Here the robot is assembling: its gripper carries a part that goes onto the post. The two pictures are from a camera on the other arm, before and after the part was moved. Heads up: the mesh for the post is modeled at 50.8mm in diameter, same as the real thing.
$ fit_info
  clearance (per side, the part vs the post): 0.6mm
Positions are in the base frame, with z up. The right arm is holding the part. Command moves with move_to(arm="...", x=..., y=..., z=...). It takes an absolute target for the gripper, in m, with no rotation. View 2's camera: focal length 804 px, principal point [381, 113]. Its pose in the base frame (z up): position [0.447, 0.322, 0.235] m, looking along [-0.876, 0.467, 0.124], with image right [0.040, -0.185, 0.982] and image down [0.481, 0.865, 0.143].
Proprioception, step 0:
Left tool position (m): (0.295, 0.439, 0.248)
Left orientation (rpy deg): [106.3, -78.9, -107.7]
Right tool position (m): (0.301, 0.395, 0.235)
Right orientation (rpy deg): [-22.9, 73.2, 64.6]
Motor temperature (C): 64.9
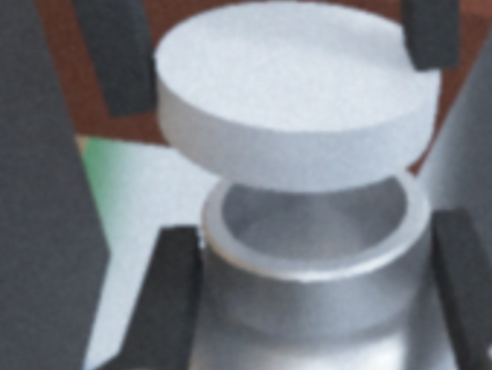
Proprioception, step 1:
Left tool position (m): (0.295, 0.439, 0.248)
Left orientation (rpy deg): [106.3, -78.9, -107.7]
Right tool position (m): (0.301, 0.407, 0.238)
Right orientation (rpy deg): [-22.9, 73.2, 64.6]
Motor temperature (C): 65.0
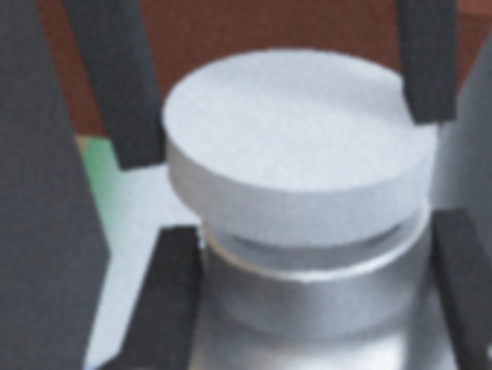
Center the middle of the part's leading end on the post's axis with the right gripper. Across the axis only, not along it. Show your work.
Now at (0.301, 0.407, 0.238)
Move by (-0.002, 0.000, 0.003)
x: 0.301 - 0.002 = 0.299
y: 0.407 + 0.000 = 0.407
z: 0.238 + 0.003 = 0.241
Answer: move_to(arm="right", x=0.299, y=0.407, z=0.241)

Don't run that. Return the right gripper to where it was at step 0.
move_to(arm="right", x=0.301, y=0.395, z=0.235)

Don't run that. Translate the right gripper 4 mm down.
move_to(arm="right", x=0.301, y=0.407, z=0.234)
